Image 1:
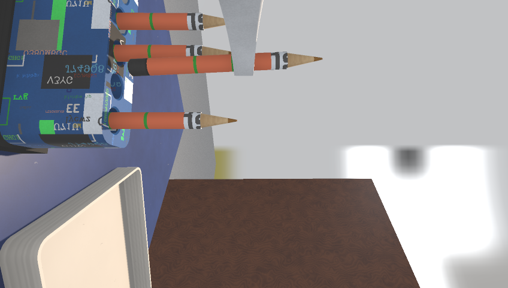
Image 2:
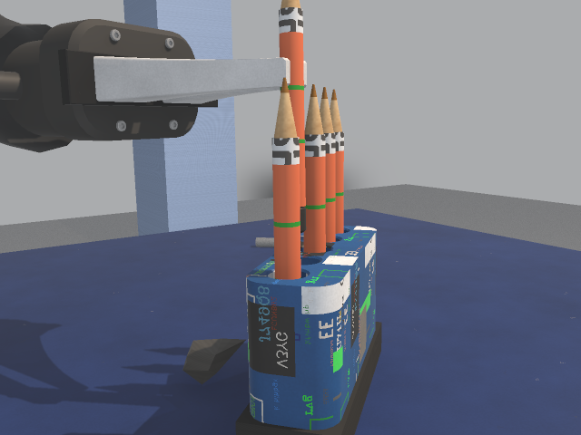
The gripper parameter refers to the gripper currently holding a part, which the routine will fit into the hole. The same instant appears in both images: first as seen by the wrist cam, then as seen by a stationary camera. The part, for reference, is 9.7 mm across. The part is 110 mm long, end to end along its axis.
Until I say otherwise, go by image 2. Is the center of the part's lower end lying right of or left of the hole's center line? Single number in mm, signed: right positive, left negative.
-3.0
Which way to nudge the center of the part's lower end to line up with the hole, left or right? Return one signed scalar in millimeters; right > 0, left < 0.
3.0
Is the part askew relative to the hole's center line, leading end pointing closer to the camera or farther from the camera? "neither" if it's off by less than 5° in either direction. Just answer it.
neither
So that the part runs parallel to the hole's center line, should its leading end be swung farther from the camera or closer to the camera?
farther
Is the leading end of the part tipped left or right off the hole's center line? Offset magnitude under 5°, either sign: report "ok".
ok
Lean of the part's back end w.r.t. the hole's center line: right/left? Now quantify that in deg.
0°
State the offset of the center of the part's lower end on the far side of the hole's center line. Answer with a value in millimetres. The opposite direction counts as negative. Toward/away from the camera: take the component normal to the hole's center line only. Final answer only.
10.2
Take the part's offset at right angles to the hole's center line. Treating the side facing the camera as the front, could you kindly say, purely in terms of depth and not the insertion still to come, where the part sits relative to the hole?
Behind it
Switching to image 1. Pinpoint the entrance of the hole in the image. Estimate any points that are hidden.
x=117, y=86
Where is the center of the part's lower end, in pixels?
x=130, y=67
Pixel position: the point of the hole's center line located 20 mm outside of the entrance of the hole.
x=151, y=86
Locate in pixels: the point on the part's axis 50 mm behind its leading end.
x=217, y=63
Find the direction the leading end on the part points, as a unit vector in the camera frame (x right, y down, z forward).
[-1.00, 0.05, -0.01]
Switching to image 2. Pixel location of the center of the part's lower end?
x=294, y=231
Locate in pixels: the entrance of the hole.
x=302, y=259
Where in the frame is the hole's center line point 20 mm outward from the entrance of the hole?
x=301, y=211
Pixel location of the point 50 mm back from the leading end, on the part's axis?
x=292, y=111
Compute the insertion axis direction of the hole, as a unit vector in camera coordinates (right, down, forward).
[0.01, 0.98, 0.17]
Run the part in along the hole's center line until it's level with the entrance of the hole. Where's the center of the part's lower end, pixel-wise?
x=295, y=253
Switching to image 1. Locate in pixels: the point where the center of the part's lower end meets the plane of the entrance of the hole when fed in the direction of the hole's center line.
x=113, y=67
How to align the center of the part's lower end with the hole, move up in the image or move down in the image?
down
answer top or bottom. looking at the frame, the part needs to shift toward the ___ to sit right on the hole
bottom
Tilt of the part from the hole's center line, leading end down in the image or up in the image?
down
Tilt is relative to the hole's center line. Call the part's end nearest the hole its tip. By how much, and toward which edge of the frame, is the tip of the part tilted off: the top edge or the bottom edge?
3° toward the bottom edge
